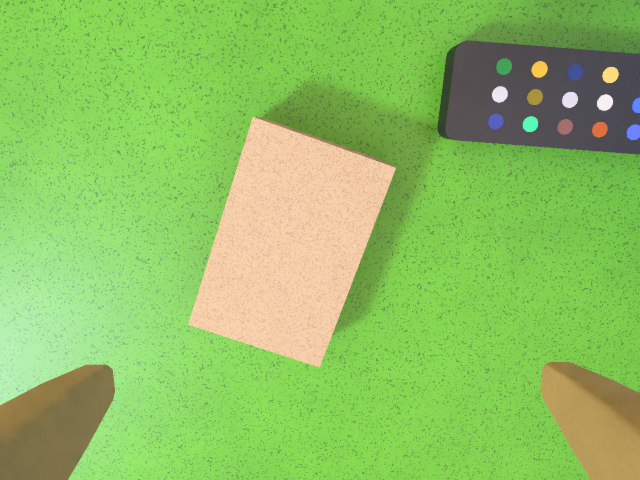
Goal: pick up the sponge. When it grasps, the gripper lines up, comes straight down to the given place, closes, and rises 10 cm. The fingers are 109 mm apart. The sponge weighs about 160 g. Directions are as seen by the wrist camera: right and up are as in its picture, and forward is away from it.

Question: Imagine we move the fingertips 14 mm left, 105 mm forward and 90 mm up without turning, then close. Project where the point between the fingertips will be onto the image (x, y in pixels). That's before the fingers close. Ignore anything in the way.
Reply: (292, 120)

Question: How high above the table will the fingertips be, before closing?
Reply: 18 mm

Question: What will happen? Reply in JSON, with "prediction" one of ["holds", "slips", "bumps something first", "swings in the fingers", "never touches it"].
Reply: {"prediction": "slips"}
